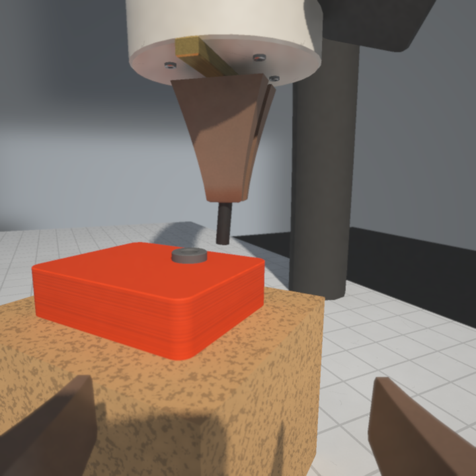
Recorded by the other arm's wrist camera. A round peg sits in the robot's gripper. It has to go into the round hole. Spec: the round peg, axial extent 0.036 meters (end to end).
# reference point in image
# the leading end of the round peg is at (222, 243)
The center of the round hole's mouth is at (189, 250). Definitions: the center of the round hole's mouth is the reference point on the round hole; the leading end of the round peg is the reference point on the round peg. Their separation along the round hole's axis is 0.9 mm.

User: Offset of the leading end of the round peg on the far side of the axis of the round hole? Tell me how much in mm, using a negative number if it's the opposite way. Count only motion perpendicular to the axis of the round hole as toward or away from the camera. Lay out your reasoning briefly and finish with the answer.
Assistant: Leading end at (222, 243), round hole at (189, 250)
Gap along the axis ≈ 0.9 mm
Pushed straight in, it lands at (222, 245)
Its miss has a component of 5.2 px farther from the camera
Scale that way ≈ 0.45 px/mm
Offset = 5.2 / 0.45 = 11.6 mm
So: 11.6
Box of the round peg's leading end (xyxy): [215, 242, 229, 245]
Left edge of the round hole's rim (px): (180, 251)
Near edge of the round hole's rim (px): (189, 252)
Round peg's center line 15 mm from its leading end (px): (224, 212)
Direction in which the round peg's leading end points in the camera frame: [-0.08, 0.98, 0.20]
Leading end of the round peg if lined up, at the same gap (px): (189, 248)
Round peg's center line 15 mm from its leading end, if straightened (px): (222, 212)
